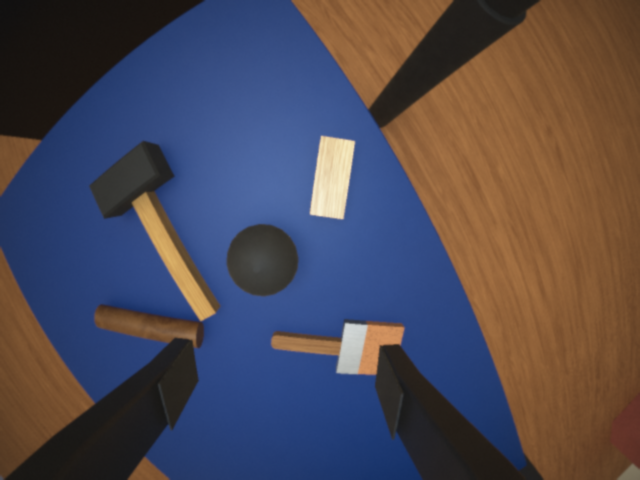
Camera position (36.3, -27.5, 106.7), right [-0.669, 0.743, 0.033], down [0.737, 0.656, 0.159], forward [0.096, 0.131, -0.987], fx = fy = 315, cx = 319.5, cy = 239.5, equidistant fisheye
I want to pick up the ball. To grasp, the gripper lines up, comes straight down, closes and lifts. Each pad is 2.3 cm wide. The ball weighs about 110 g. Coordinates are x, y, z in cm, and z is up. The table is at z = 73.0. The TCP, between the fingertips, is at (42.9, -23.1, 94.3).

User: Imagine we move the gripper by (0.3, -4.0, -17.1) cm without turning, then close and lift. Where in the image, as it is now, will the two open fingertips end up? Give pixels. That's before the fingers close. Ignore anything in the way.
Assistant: (221, 246) and (308, 247)

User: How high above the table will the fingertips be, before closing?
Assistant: 4.1 cm

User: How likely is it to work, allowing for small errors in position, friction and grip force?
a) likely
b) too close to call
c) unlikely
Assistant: a
